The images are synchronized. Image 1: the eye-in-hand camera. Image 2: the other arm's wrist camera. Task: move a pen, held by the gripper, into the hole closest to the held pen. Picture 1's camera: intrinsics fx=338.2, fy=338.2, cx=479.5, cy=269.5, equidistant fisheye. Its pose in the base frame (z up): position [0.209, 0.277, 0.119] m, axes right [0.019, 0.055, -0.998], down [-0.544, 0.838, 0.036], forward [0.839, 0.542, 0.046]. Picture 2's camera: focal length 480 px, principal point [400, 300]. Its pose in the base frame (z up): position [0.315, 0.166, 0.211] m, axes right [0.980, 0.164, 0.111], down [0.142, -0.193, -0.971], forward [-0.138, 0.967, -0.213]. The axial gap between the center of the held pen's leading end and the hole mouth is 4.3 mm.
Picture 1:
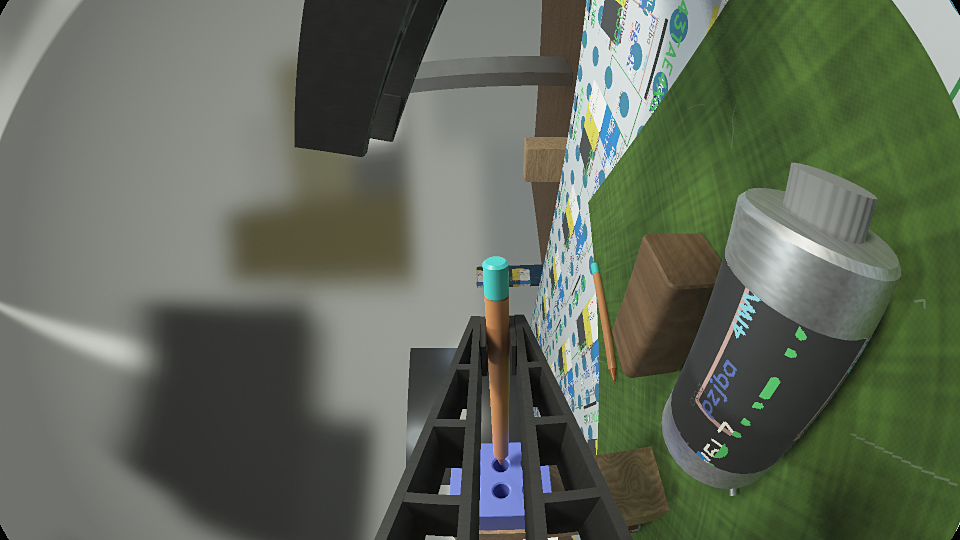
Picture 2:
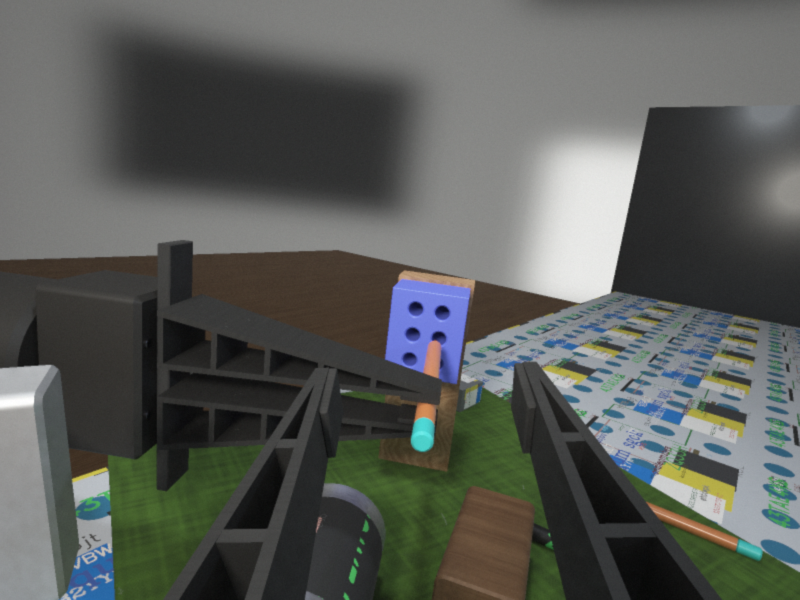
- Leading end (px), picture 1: [501, 464]
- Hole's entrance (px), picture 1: [501, 464]
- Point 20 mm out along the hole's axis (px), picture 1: [500, 451]
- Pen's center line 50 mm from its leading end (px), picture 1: [500, 420]
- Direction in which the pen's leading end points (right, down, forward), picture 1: [0.06, 0.87, 0.49]
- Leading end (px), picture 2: [435, 340]
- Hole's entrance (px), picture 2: [438, 339]
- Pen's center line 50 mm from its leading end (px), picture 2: [432, 365]
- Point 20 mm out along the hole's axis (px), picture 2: [436, 347]
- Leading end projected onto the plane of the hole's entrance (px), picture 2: [436, 338]
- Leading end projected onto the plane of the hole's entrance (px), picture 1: [501, 467]
